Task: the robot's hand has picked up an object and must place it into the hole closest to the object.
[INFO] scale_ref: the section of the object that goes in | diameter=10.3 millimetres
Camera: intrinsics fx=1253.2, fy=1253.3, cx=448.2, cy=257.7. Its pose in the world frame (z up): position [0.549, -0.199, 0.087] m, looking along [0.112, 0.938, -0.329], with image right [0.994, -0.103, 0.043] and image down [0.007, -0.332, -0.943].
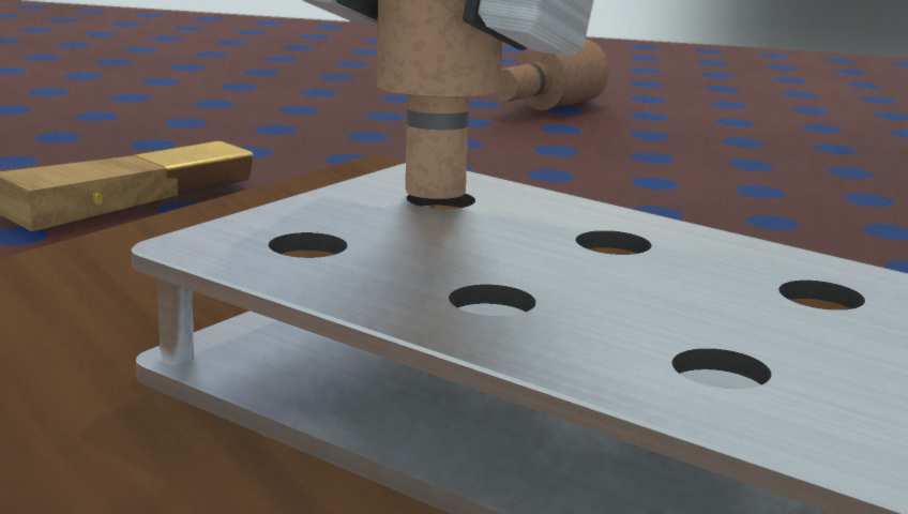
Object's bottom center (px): x=435, y=192
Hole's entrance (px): x=441, y=198
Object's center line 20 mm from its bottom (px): x=438, y=74
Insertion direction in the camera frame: [-0.04, 0.94, 0.33]
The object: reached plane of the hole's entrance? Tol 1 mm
Yes
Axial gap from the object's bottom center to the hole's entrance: 0.8 mm
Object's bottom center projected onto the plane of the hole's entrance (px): x=435, y=196
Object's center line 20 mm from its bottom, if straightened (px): x=440, y=75
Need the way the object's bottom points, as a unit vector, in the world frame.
[0.01, -0.07, -1.00]
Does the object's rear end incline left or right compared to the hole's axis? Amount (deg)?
1 degree left
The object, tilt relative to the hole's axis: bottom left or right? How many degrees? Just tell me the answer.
1 degree right
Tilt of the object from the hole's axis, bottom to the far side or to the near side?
Near side
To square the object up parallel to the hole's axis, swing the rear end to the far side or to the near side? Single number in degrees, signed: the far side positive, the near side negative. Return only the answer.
-4
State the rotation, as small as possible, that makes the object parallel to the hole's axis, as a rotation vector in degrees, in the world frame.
[4, 0, 0]
